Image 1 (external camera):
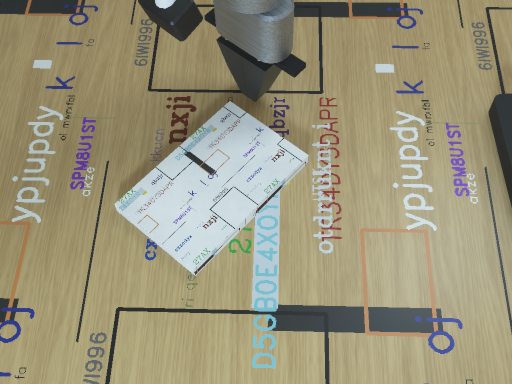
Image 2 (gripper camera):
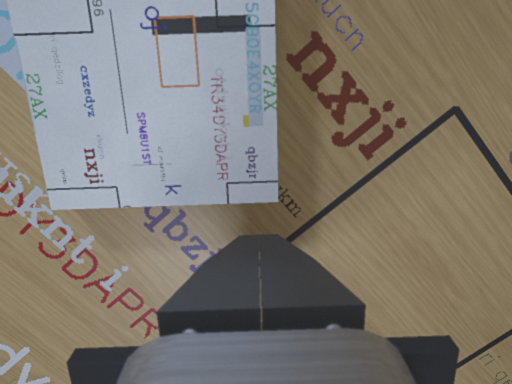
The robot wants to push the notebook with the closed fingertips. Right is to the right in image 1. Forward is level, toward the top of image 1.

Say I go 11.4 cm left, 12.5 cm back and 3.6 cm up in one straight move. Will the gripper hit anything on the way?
Yes
